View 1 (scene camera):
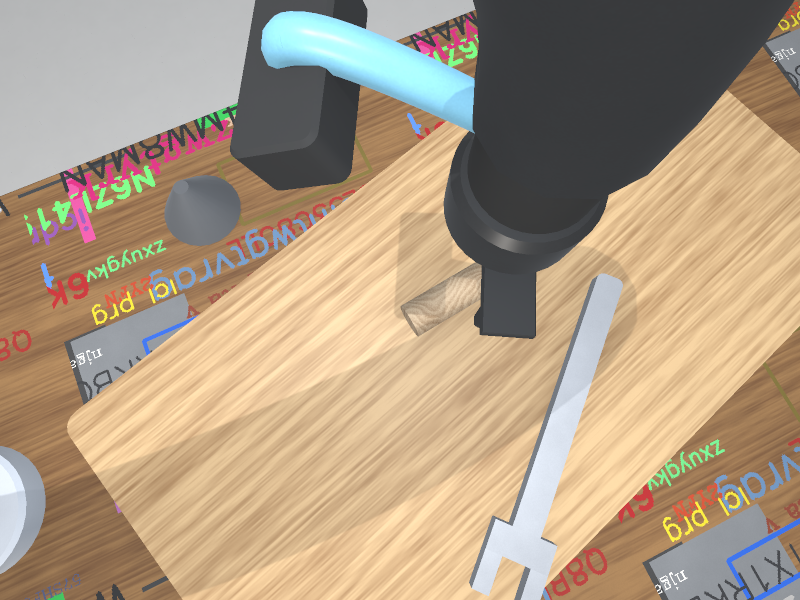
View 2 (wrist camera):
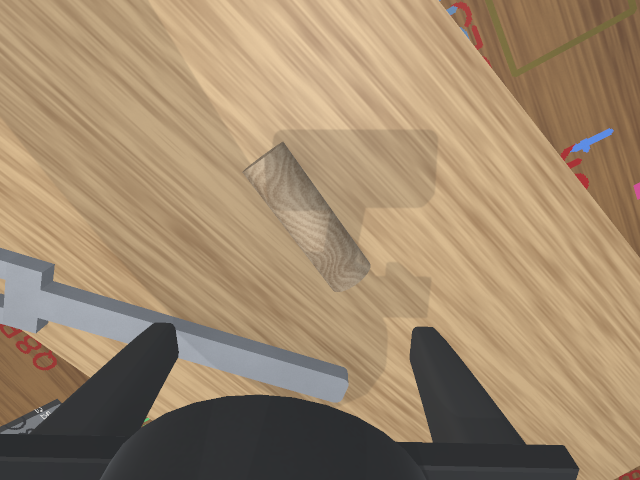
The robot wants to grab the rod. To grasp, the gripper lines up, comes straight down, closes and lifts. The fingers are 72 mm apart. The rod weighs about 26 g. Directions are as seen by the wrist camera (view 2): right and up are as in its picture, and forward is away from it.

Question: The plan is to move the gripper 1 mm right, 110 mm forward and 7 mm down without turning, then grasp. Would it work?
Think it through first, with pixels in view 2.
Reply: Open fingertips: (245, 305) and (369, 307)
Their height above the table: 16 mm
Way in: clear.
Between the pads: nothing. They close 5 mm to the side of it.
Answer: No.

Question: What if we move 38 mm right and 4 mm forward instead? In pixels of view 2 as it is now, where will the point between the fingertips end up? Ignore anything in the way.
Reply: (415, 338)

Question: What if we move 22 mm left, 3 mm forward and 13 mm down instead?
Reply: (223, 381)

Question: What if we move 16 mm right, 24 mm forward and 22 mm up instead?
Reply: (341, 264)

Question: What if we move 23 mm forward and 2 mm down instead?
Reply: (297, 331)

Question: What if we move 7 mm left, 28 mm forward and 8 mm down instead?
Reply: (279, 345)

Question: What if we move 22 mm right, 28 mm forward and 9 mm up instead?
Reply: (355, 299)

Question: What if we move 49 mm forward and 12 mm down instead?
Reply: (300, 342)
